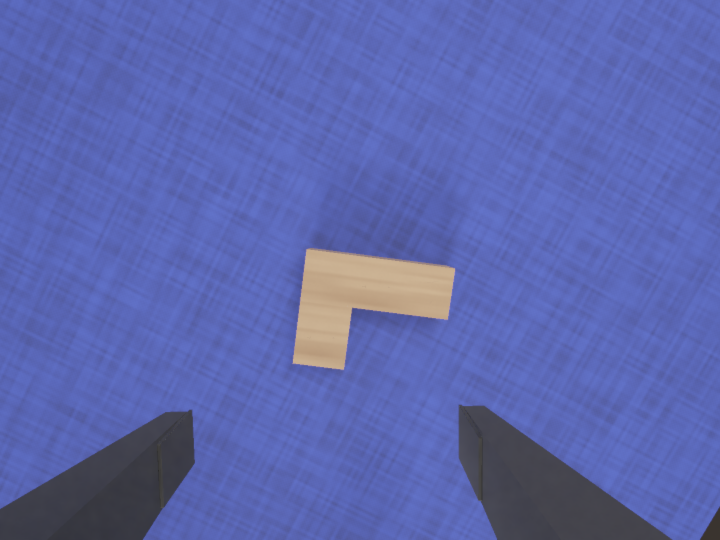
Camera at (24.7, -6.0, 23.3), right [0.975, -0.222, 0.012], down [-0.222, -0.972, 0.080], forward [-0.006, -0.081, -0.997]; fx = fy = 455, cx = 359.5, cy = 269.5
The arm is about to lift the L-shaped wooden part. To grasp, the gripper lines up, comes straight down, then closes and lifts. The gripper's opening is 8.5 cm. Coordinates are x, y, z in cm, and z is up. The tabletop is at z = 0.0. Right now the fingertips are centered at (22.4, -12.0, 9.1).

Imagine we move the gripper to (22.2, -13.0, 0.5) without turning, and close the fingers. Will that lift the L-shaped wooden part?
No
